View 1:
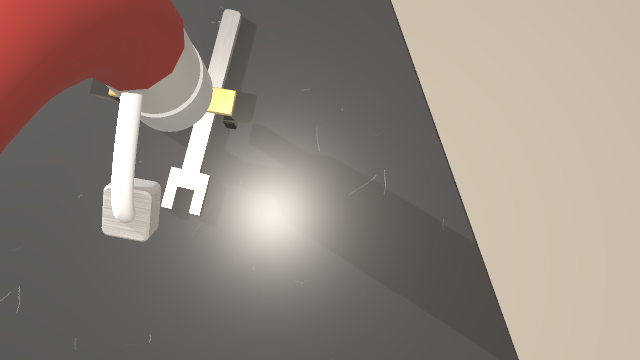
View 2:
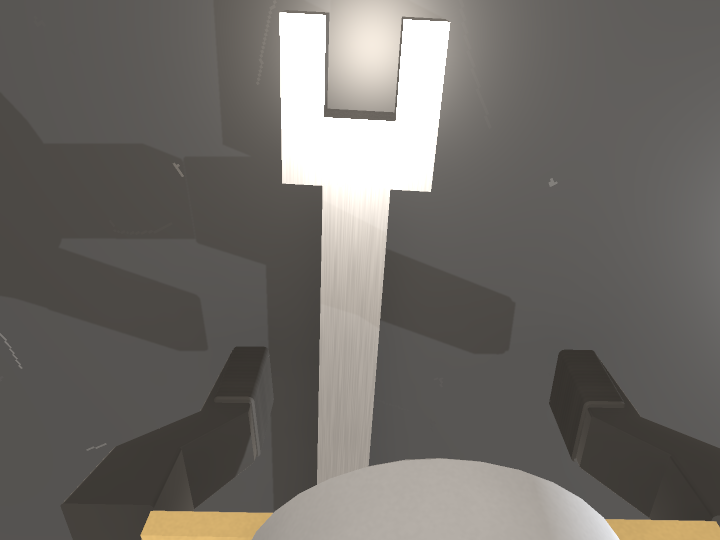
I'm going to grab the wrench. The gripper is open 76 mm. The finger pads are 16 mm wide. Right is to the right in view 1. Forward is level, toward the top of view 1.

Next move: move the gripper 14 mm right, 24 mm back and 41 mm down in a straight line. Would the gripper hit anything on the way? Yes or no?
Yes
